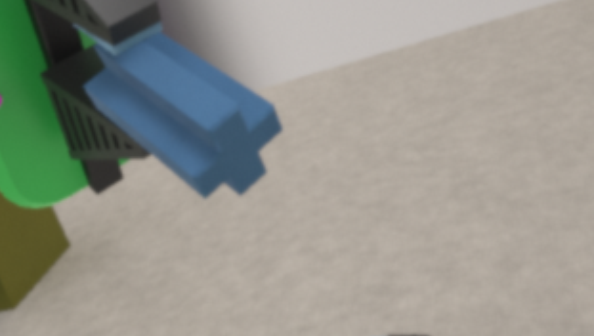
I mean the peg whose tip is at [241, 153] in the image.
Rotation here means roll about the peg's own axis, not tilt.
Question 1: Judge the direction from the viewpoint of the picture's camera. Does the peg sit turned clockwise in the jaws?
no
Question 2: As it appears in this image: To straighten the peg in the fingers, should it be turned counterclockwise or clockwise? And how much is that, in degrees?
clockwise, 13°
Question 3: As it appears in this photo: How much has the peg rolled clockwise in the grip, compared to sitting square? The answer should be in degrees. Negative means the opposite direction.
-13
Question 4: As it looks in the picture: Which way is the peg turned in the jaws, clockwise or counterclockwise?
counterclockwise
